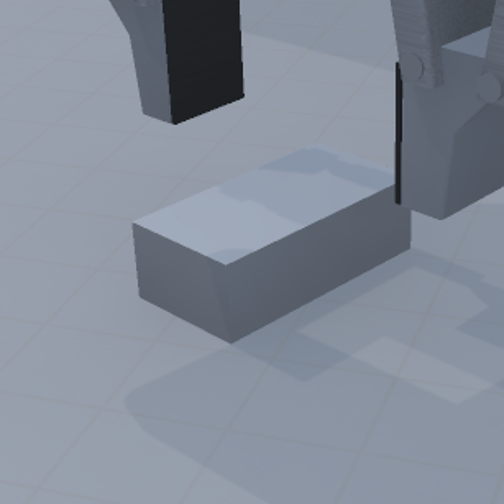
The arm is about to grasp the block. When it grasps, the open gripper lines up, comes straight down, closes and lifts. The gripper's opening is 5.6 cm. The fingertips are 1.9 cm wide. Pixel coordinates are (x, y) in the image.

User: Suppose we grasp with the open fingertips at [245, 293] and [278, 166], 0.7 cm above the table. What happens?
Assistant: A finger hits the block on the way in.
